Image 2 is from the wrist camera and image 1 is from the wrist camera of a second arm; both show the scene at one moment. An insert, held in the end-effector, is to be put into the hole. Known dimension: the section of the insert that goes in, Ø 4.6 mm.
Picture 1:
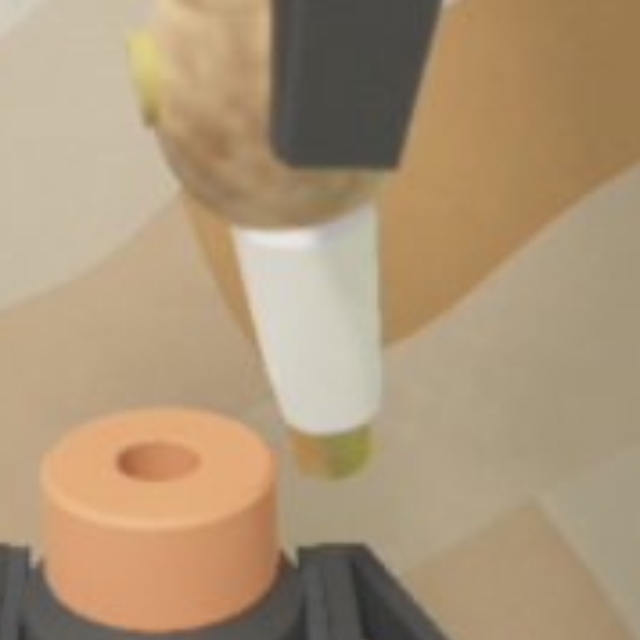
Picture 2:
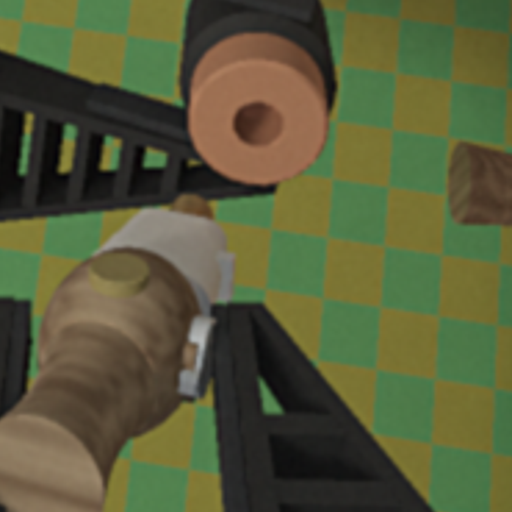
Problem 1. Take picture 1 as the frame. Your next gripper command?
Tilt the insert's tail end 7 deg right and 14 deg away from the camera, pivoting on its tip. Shift the insert 10.2 mm left and 4.6 mm away from the camera. Then slide it straight in.
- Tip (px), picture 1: [331, 452]
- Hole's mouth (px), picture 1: [158, 459]
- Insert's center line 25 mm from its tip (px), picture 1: [271, 58]
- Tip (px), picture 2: [193, 215]
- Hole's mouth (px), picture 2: [258, 125]
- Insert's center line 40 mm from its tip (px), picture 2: [46, 468]
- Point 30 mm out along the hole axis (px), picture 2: [265, 335]
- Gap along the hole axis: 2.8 mm
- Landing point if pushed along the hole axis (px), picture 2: [194, 199]
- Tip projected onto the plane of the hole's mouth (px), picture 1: [332, 498]
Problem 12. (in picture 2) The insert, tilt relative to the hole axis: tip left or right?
Right
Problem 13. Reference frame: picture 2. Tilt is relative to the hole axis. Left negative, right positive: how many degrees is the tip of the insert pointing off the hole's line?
12°
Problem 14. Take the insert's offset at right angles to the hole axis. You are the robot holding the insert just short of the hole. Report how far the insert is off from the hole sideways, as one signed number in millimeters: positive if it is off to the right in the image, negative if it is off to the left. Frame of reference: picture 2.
-6.5 mm
